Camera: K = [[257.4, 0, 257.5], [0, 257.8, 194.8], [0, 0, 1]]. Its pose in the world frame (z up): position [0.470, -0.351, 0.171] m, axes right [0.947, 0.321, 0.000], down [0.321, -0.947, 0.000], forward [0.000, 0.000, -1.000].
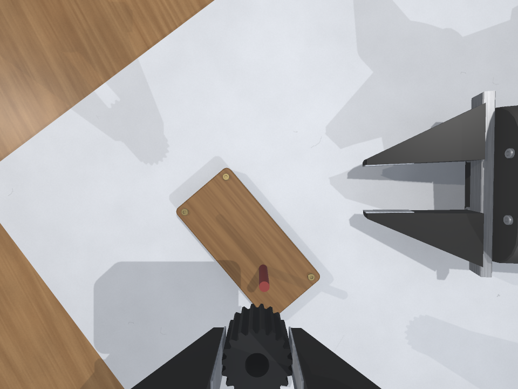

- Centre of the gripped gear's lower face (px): (257, 332)
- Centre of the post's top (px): (264, 286)
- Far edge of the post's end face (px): (264, 292)
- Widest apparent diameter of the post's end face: 11 px
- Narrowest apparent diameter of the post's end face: 10 px
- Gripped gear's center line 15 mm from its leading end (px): (257, 357)
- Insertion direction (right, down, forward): [0.00, 0.00, 1.00]
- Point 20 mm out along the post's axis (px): (265, 302)
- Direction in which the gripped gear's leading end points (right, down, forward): [0.00, 0.00, 1.00]
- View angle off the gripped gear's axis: 28.1°
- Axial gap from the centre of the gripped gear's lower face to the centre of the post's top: 0.0399 m
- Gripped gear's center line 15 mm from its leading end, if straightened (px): (257, 357)
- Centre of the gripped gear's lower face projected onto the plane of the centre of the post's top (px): (257, 293)

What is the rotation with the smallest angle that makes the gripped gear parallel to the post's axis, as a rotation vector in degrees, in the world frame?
[0, 0, 0]

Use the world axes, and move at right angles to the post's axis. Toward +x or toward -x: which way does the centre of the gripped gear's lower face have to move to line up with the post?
+x

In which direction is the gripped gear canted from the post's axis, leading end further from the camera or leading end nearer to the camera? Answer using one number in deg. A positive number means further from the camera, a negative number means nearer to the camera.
0.0

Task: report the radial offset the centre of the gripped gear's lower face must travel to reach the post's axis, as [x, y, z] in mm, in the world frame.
[2.3, 4.7, 0.0]

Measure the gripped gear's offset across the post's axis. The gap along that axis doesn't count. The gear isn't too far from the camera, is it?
Yes, it is.

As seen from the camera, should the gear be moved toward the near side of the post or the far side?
near
